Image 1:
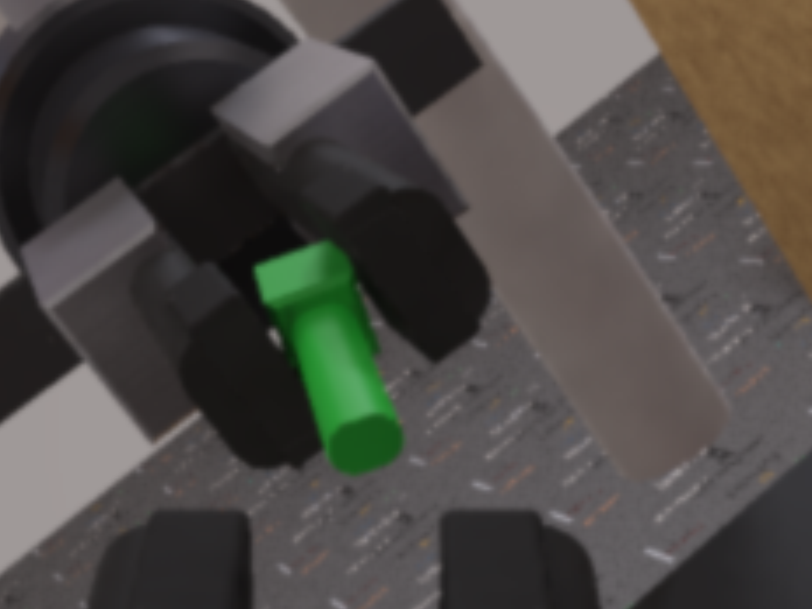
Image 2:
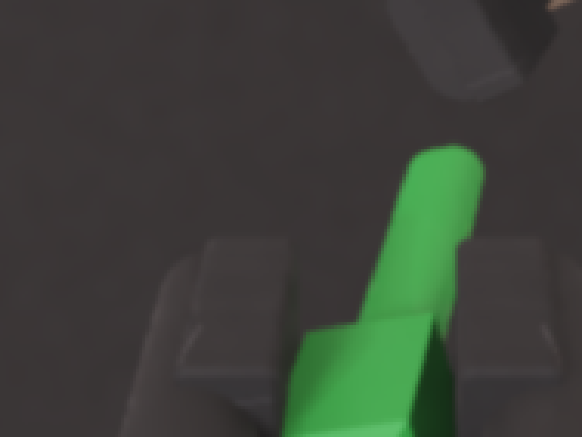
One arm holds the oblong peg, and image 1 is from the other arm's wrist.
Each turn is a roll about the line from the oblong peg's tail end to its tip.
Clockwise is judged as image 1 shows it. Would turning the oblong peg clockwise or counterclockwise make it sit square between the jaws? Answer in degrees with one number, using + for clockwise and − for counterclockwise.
-14.9
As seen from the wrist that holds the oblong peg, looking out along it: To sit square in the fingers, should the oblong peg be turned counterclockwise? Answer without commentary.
No
